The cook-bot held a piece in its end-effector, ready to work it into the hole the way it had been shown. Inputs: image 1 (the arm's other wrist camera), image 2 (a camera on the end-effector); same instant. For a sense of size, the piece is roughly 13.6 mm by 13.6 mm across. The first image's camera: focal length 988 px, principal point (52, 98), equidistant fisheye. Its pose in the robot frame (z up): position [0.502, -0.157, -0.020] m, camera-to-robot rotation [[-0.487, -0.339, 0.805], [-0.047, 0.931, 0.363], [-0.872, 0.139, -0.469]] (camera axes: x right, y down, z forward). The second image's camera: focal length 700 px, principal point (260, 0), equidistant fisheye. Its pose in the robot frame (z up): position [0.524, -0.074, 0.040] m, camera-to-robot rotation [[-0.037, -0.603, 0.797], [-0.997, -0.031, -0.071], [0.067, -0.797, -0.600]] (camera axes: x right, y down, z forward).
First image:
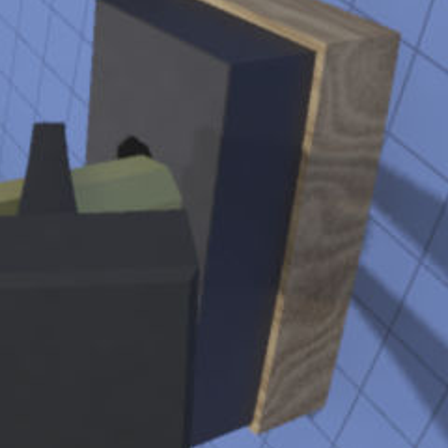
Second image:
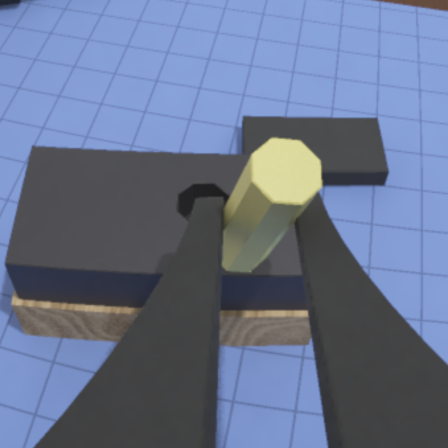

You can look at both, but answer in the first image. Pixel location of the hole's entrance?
(135, 175)
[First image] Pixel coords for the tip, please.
(148, 198)
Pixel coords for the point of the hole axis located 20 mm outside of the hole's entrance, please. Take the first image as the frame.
(45, 194)
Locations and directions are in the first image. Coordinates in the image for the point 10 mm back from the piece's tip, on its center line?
(108, 208)
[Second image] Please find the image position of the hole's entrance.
(203, 202)
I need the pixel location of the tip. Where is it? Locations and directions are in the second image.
(238, 246)
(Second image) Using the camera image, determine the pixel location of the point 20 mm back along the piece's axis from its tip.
(255, 219)
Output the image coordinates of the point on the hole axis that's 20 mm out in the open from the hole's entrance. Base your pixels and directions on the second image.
(204, 158)
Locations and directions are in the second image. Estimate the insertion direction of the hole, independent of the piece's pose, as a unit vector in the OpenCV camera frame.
[-0.07, 0.80, 0.60]
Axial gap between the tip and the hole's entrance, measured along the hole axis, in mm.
14 mm
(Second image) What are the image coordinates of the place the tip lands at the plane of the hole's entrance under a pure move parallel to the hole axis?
(235, 274)
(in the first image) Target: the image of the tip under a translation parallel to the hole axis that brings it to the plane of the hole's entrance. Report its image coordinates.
(213, 183)
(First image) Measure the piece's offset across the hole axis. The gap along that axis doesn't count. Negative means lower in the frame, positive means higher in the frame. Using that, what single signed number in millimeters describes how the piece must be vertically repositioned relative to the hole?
+5 mm
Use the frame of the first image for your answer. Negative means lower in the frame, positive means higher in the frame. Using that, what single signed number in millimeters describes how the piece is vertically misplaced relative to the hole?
-5 mm
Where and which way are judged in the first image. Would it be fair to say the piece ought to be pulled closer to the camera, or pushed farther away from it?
pushed
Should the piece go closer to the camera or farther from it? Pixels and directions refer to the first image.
Farther
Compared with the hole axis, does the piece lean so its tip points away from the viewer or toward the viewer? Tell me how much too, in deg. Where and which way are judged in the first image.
17 degrees away
